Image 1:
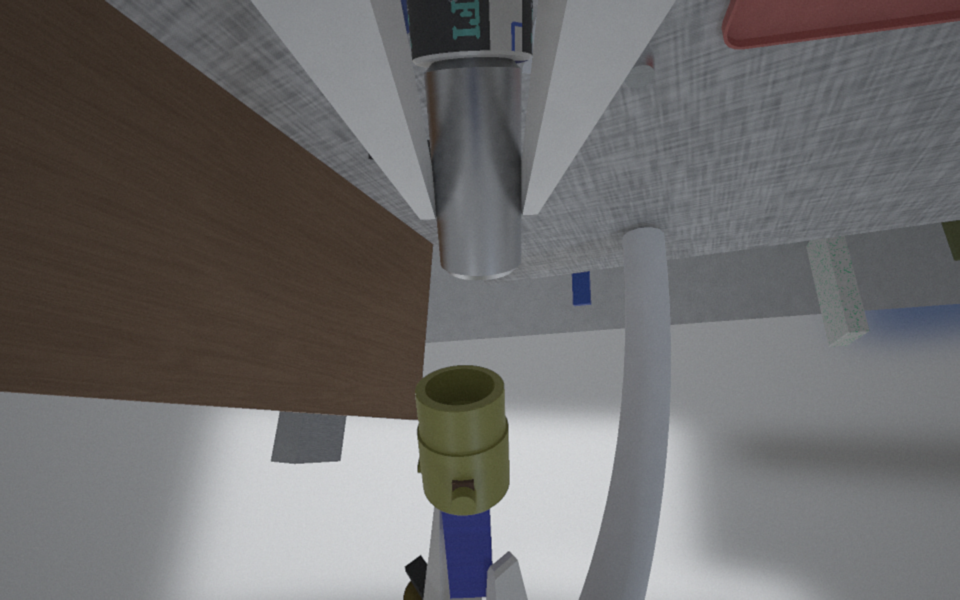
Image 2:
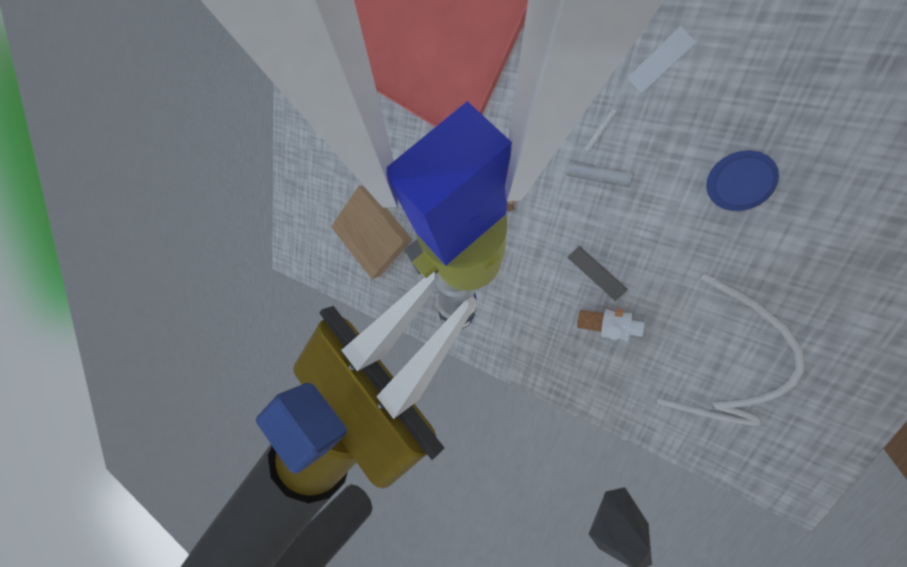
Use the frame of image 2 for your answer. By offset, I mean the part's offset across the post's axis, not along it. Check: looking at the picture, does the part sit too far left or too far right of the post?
Too far right

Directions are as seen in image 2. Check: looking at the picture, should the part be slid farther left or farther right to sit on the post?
Farther left

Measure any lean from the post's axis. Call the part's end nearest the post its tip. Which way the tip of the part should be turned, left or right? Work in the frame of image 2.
It should be turned to the left.

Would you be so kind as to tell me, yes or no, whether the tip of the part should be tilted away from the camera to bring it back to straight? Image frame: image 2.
No

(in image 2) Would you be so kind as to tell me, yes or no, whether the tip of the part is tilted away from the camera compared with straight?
Yes

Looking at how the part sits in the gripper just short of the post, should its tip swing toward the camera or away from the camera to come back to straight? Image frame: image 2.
Its tip should swing 4° toward the camera.

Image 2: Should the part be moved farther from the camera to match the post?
Yes

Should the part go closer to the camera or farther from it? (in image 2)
Farther
